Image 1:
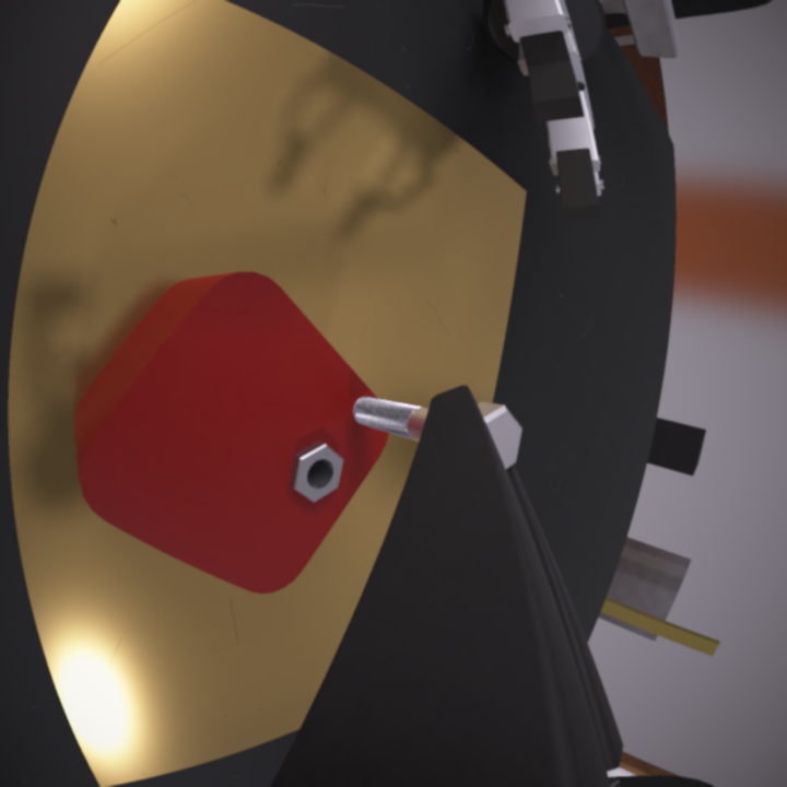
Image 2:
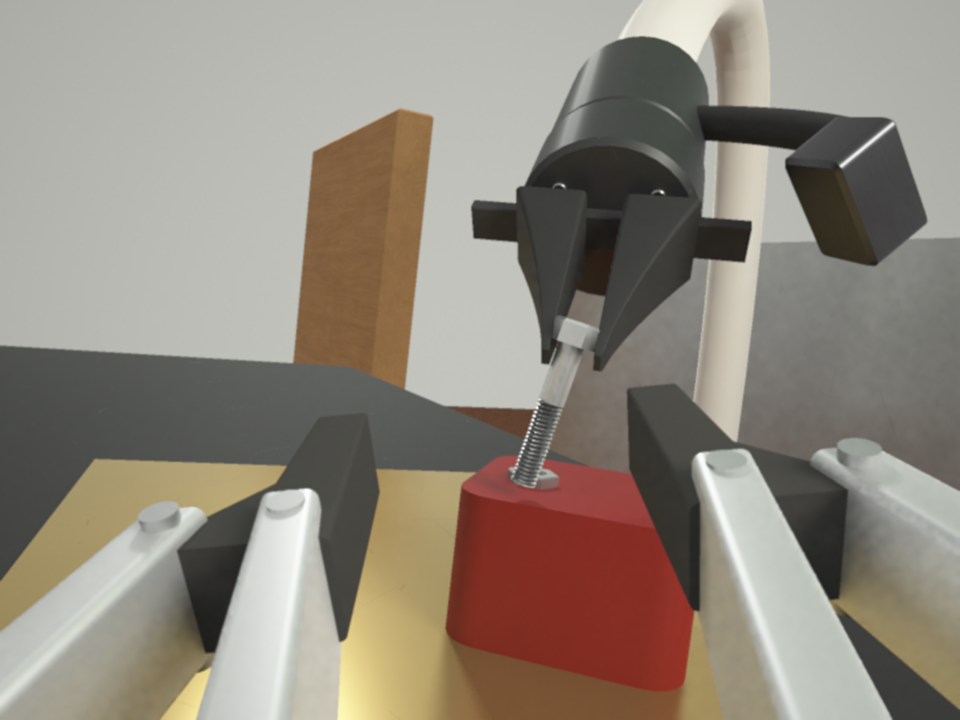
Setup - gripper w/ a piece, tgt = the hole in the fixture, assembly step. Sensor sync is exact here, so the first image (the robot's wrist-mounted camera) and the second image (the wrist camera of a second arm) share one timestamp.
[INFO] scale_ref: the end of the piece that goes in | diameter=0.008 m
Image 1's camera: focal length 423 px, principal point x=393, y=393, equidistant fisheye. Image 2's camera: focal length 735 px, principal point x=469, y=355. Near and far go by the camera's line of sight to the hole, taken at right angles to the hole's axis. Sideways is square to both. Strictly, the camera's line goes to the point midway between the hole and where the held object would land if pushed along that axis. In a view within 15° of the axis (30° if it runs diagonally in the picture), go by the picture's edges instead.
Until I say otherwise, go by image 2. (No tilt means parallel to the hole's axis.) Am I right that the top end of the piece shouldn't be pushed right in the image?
Yes
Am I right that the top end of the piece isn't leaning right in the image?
No
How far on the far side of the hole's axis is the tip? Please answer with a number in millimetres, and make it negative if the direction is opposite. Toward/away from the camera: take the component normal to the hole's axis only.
-21.4
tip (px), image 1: x=364, y=410
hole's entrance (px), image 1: x=320, y=474
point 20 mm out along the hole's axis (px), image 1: x=367, y=502
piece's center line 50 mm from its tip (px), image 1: x=498, y=443
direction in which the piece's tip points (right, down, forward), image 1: [-0.55, -0.09, 0.83]
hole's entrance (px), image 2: x=533, y=471
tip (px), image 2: x=522, y=483
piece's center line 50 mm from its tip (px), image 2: x=578, y=324
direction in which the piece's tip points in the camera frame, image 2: [-0.32, 0.94, 0.10]
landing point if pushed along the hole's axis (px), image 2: x=522, y=486
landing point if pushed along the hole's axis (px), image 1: x=362, y=409
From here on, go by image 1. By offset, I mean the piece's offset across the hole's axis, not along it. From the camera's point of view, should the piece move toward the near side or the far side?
Toward the near side.
